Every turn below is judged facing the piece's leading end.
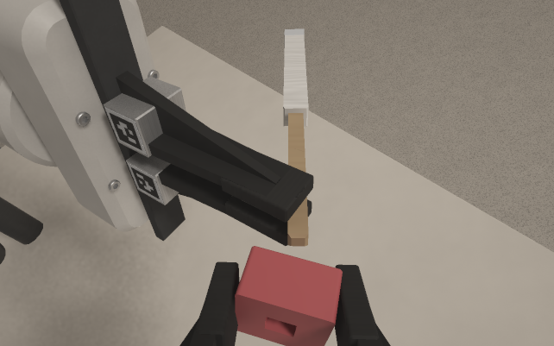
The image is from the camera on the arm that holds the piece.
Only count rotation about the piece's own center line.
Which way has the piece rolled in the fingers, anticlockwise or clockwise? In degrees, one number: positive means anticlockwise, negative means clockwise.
+5
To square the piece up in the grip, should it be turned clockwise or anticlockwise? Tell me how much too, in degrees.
5 degrees clockwise
